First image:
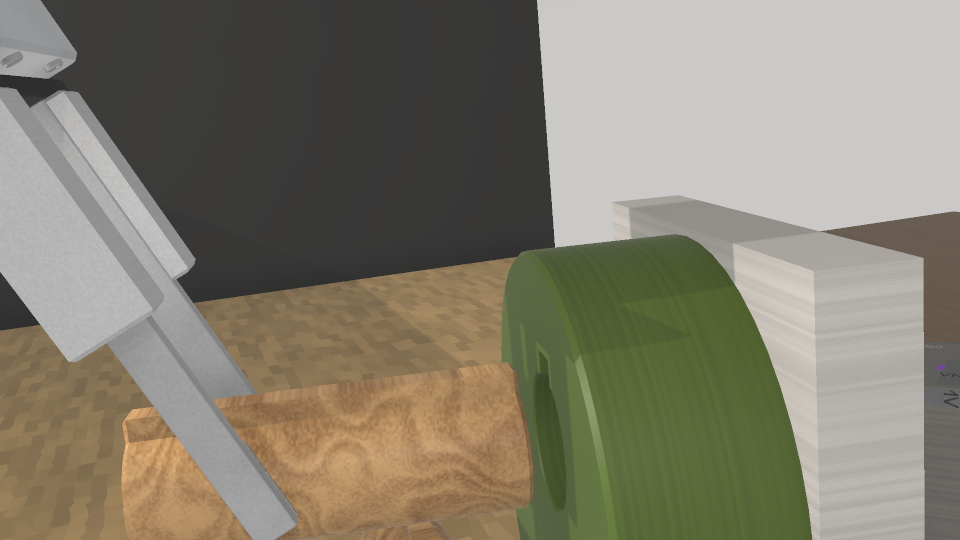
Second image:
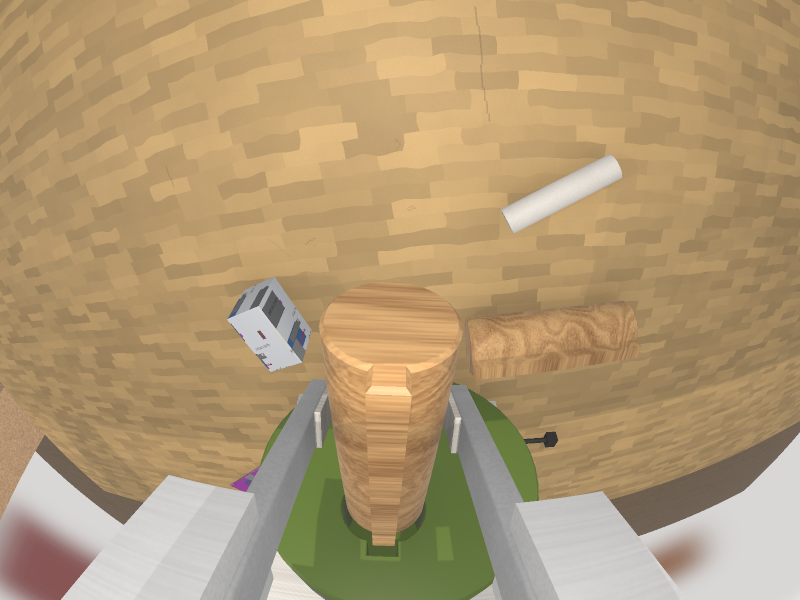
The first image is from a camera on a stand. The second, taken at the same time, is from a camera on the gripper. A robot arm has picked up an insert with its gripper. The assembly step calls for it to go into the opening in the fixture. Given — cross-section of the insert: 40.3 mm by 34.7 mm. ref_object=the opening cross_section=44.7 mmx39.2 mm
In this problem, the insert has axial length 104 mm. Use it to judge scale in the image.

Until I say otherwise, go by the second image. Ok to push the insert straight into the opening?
Yes. It's lined up and straight, so guide it straight in.
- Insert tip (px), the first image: [520, 444]
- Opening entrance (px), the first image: [548, 441]
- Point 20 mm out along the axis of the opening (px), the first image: [478, 450]
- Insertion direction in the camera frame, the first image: [0.98, -0.11, 0.14]
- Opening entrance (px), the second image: [383, 506]
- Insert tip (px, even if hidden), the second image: [384, 499]
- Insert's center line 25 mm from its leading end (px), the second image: [385, 475]
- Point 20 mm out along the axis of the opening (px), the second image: [384, 488]
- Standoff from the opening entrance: 8 mm
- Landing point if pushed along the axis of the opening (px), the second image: [384, 506]
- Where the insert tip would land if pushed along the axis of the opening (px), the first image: [548, 440]
